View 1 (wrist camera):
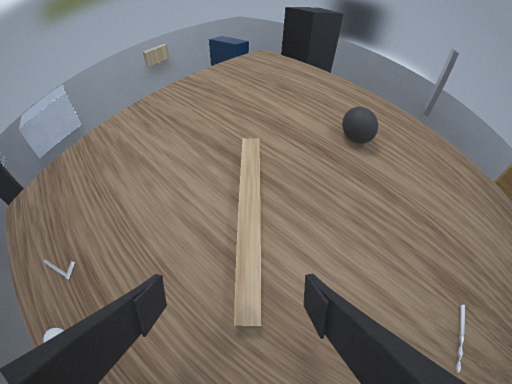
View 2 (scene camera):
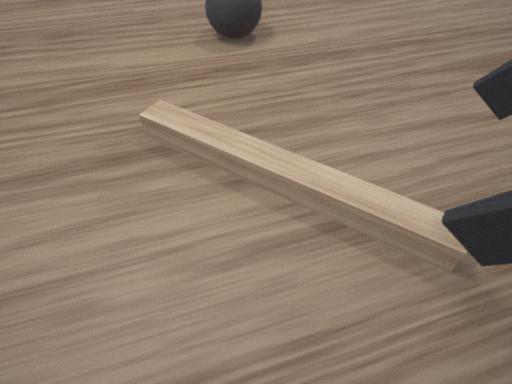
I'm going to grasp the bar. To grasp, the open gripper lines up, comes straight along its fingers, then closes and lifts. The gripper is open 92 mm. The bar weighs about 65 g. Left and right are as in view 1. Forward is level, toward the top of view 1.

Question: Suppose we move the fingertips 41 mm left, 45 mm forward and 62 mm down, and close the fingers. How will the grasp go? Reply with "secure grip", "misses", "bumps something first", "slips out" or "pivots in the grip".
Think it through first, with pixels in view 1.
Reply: Open fingertips: [156, 253] and [244, 255]
Their height above the table: 15 mm
Way in: a finger hits the bar at [247, 271].
Answer: bumps something first

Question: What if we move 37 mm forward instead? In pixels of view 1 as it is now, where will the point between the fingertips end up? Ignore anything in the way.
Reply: [235, 241]

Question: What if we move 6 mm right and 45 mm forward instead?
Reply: [244, 230]
